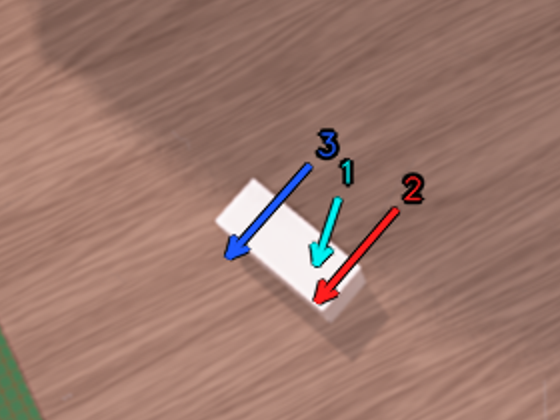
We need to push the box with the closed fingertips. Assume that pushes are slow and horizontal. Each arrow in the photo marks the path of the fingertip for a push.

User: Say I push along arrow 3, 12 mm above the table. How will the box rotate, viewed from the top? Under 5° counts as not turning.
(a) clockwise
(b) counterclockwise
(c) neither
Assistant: b
